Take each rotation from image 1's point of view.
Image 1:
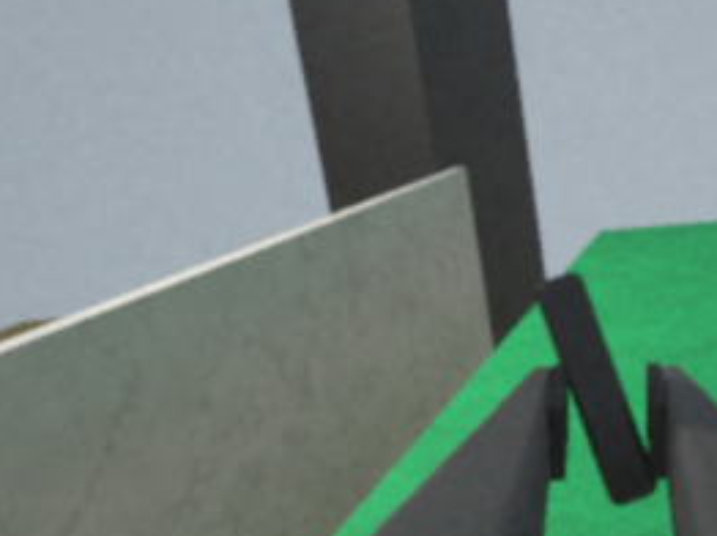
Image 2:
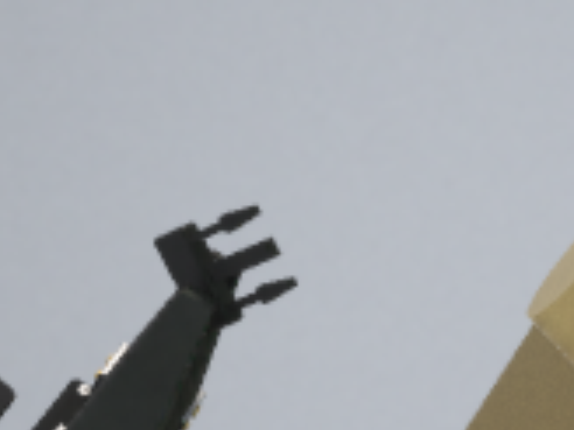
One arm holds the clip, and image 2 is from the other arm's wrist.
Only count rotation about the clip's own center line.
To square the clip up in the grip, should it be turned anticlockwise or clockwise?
Clockwise

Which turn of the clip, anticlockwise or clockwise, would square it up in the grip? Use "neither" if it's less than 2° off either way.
Clockwise
